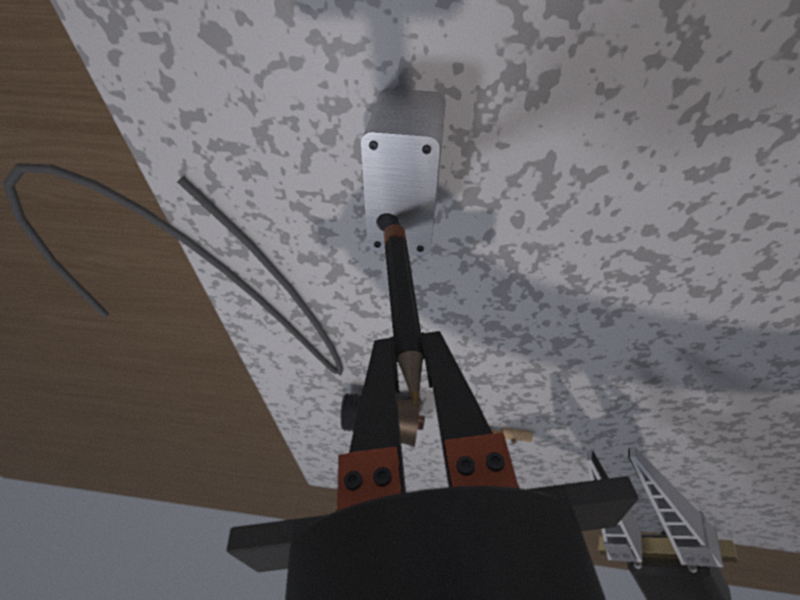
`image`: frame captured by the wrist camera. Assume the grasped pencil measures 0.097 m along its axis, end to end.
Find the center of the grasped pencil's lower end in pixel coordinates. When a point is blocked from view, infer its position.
[394, 232]
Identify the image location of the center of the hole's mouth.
[388, 223]
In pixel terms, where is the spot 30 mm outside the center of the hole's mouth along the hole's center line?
[378, 264]
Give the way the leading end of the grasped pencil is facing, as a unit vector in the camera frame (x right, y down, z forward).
[-0.08, -0.70, 0.70]
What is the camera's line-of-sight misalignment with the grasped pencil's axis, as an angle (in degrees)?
36
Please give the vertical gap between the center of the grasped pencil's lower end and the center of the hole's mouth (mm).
6.6
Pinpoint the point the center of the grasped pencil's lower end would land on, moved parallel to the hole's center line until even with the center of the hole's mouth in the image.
[396, 224]
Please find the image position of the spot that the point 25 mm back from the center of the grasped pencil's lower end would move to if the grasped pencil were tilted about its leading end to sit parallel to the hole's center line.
[386, 267]
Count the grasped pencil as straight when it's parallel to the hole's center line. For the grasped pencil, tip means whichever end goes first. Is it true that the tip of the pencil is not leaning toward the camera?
Yes
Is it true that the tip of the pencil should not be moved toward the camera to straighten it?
No
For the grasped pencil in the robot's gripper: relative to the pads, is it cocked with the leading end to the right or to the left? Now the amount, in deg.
0 degrees
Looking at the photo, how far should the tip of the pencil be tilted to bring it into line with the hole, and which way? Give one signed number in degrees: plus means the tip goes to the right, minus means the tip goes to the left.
11°
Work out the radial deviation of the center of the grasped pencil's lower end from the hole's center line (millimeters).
4.0
